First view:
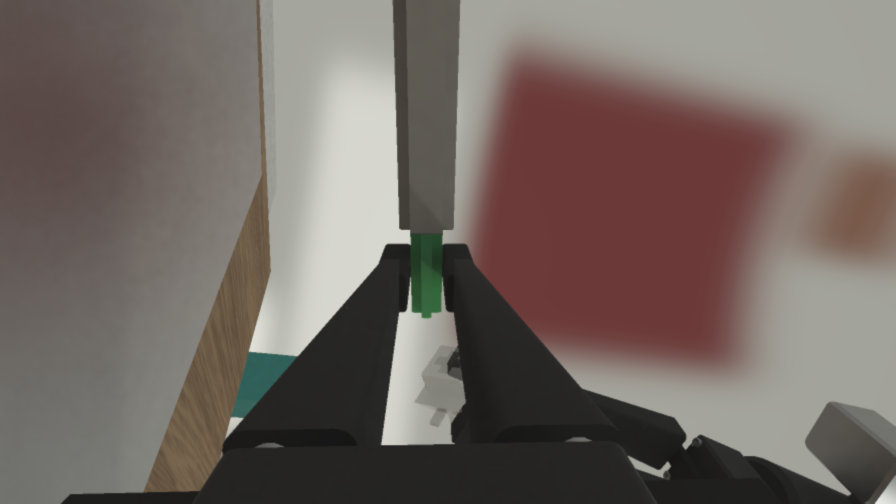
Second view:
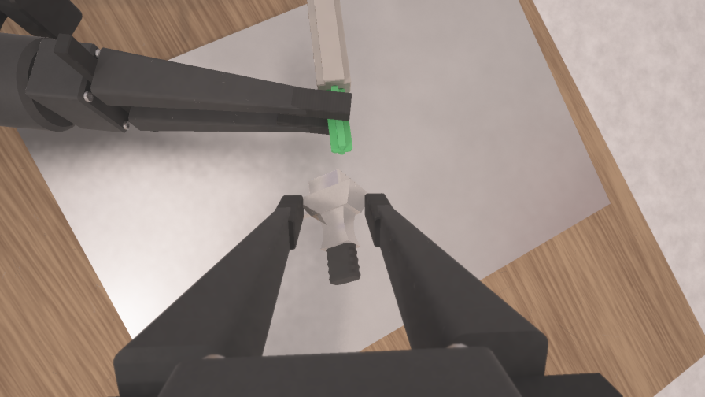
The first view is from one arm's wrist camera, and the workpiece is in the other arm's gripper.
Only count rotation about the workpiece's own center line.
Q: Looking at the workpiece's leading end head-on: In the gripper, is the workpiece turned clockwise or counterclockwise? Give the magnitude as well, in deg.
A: 30° clockwise

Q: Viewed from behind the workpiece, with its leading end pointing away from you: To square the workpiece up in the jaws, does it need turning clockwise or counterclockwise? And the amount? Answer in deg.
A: 30° clockwise
